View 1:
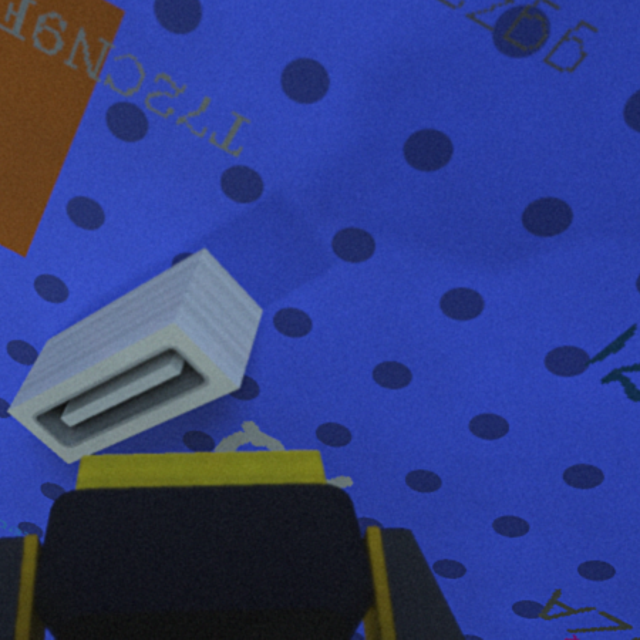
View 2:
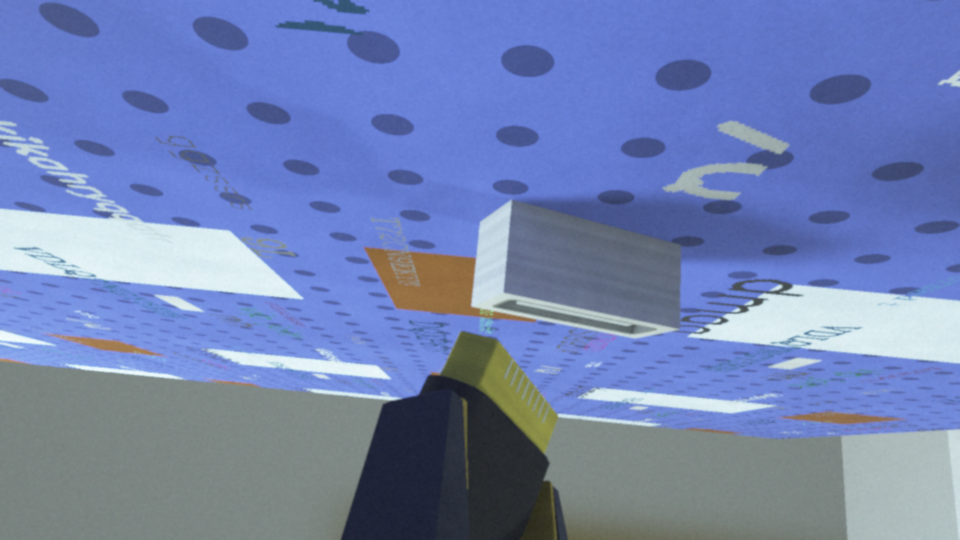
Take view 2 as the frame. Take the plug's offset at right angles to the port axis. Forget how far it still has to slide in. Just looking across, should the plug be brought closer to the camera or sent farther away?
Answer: farther away
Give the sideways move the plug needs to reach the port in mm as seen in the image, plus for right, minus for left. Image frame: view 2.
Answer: +11.5 mm
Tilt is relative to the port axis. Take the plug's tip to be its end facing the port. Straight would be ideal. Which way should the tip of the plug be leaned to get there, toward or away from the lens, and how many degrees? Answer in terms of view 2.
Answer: Toward the lens, 10°
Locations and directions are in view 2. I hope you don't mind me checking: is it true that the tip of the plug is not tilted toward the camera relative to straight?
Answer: Yes
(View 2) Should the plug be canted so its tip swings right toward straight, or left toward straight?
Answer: Left
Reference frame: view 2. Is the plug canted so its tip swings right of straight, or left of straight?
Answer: Right
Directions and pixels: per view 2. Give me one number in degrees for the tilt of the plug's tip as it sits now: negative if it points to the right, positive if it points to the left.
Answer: -17°
